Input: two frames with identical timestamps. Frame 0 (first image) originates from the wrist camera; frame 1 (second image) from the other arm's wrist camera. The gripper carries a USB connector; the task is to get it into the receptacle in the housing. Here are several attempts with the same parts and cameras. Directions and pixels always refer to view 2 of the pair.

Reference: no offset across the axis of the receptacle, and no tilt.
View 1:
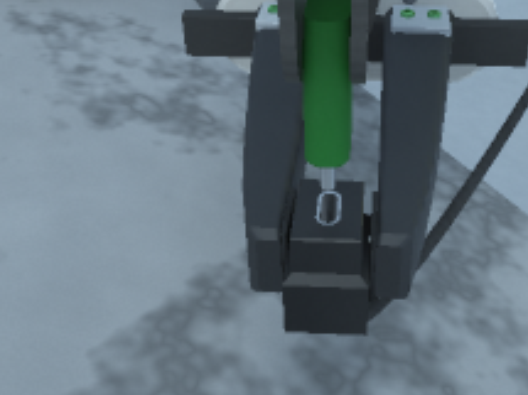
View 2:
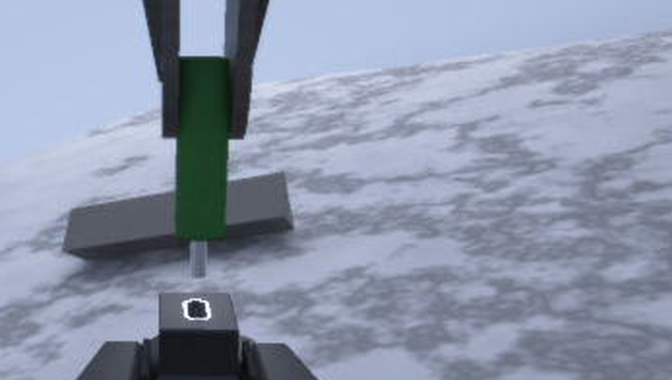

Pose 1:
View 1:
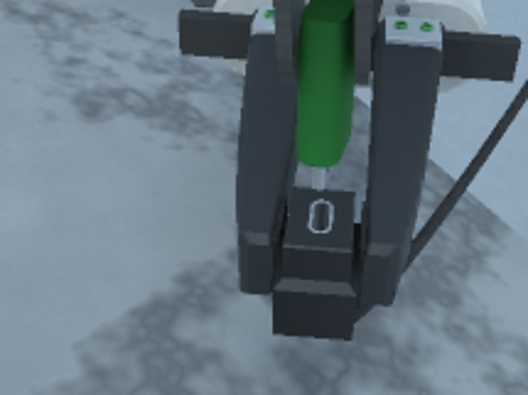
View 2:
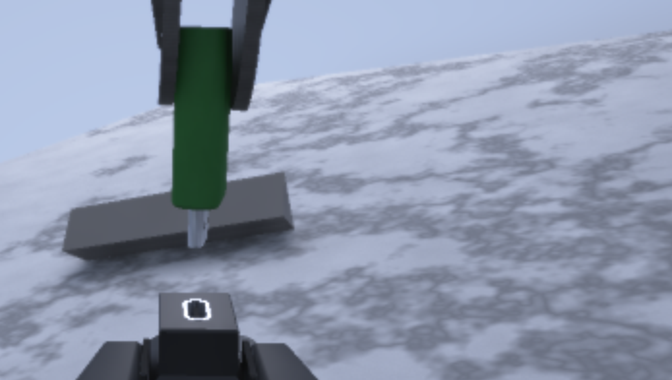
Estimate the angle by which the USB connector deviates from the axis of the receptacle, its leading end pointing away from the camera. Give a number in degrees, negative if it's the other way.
0

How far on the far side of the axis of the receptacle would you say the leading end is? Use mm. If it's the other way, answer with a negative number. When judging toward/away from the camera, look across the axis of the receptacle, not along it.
2.5

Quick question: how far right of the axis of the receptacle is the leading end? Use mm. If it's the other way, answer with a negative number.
-0.2

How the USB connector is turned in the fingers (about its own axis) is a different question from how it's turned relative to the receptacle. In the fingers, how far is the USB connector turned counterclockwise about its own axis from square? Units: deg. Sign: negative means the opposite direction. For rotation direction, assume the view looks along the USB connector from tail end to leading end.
-11

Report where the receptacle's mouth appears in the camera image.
[196, 309]

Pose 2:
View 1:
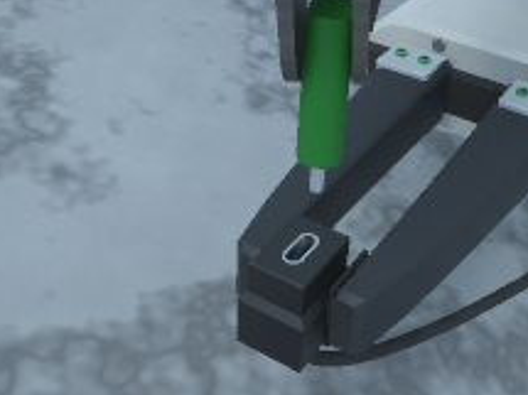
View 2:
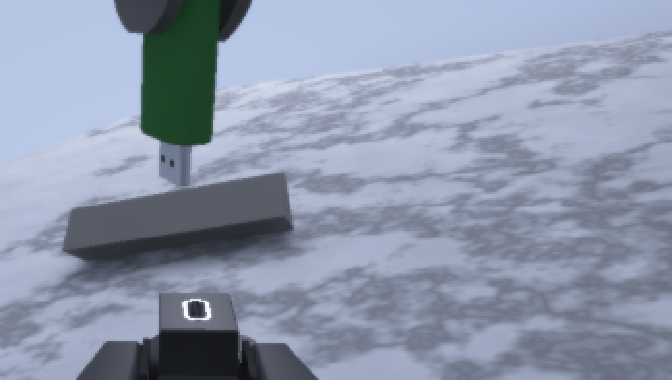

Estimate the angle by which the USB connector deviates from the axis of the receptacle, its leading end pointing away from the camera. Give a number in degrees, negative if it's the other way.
3

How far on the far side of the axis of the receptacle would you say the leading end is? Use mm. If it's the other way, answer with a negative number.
3.4

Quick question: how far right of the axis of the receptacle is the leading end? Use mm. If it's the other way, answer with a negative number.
-4.3

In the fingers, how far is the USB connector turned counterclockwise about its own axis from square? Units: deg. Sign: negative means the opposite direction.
0

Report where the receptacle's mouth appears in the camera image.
[196, 309]
